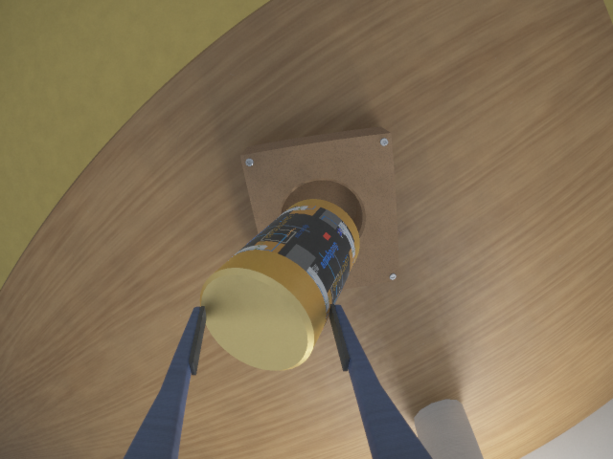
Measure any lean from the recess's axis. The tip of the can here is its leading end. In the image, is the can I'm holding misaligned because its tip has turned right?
Yes

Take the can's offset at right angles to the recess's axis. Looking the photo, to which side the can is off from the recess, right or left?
Left

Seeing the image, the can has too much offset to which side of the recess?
The left

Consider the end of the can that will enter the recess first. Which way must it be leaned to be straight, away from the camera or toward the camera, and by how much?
Toward the camera, 4°

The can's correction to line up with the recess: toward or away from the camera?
Away

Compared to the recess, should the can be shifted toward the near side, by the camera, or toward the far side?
Toward the far side, 1.2 mm.
